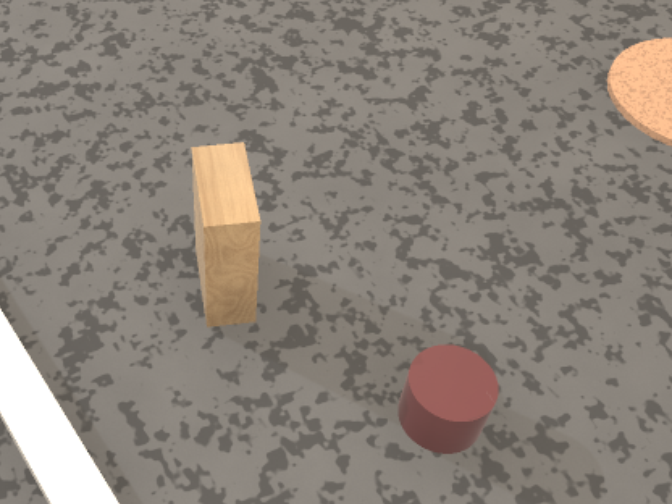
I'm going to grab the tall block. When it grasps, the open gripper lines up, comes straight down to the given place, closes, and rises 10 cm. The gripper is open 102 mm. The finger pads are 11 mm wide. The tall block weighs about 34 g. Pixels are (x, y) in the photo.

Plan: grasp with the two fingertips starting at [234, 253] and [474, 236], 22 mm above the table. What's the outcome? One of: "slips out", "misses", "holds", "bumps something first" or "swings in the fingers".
bumps something first
